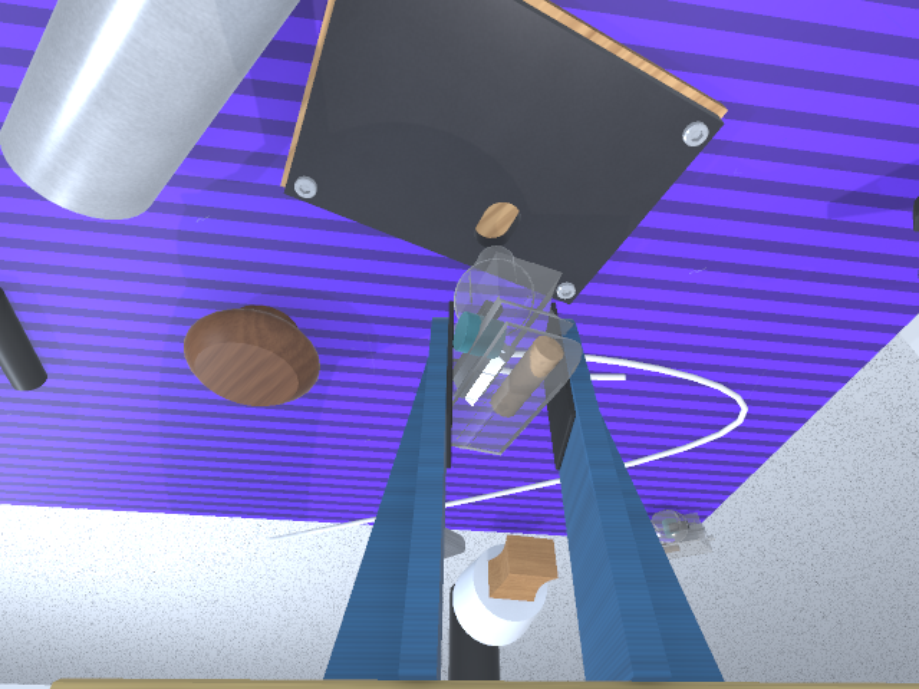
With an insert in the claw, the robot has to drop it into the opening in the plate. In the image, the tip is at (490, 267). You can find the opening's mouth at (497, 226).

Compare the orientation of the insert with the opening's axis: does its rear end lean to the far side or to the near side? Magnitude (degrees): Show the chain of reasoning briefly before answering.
Tip at (490, 267)
30 mm back along its center line: (498, 352)
If it were straight, that would be at (495, 349)
The difference has a component of 3.1 px to the far side
At about 2.96 px/mm, that's 3.1 / 2.96 = 1.0 mm
Its rear end leans asin(1.0 / 30) = 2° that way, so its tip points to the near side
Answer: far side, 2°

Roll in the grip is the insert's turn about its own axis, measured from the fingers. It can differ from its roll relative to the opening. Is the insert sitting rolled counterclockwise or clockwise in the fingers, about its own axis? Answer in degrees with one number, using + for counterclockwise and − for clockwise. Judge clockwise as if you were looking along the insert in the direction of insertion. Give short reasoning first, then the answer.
Across its tip, its midline runs from (475, 262) to (506, 271)
Square in the fingers, that would run from (474, 267) to (507, 267)
So it's rolled about 21° clockwise
Answer: -21

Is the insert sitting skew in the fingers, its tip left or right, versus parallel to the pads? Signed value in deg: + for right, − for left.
-1

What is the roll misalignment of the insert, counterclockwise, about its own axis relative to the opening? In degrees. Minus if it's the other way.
4

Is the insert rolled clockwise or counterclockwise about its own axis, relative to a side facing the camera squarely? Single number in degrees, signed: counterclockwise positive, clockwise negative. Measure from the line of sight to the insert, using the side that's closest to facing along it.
-29

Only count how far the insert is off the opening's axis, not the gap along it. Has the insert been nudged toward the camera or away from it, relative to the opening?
Toward it

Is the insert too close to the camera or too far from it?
Too close

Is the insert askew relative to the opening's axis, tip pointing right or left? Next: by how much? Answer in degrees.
left, 1°

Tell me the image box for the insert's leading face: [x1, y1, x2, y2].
[470, 246, 512, 286]

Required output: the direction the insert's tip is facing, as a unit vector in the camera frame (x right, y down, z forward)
[-0.02, -0.74, 0.67]

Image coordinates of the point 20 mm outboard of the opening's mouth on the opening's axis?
(500, 265)

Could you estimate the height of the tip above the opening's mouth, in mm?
28.1 mm

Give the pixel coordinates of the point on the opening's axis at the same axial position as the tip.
(501, 284)

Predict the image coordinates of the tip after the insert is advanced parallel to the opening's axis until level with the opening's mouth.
(487, 209)
